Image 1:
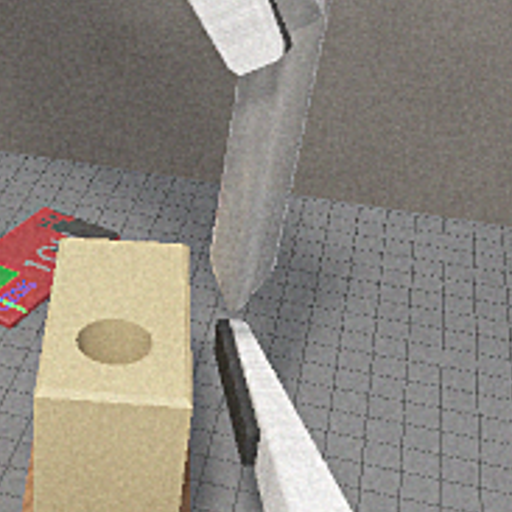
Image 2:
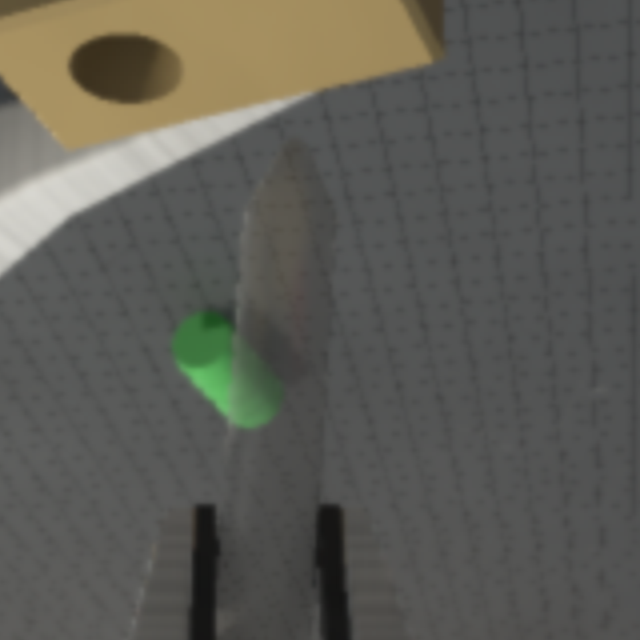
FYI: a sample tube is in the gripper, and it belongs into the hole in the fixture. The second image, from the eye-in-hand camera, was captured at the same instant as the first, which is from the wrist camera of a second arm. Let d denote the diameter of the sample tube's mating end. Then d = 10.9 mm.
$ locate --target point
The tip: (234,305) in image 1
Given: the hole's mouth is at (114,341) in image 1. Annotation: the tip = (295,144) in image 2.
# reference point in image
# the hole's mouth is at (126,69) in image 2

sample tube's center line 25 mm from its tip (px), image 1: (256,184)
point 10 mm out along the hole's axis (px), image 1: (117,292)
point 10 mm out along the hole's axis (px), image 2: (123,145)
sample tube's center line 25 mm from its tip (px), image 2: (282,333)
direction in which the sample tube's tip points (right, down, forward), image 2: [0.07, -0.94, 0.32]
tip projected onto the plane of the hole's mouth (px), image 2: (295,142)
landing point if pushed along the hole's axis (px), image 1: (233,306)

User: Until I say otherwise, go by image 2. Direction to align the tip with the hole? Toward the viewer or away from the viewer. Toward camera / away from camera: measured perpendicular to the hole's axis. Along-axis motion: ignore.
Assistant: toward

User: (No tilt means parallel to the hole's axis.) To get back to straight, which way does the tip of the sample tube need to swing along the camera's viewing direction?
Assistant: Away from the camera

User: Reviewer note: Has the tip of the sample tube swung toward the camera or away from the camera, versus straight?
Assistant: The tip has swung 2.8° toward the camera.

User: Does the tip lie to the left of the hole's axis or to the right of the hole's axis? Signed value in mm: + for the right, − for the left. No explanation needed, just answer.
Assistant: 19.7

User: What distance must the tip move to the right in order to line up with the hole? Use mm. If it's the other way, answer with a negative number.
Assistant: -19.7

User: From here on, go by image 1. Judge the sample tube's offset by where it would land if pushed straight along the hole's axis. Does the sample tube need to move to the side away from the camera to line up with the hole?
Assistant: No

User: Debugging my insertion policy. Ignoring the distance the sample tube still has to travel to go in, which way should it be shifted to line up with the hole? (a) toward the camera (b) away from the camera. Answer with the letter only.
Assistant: a
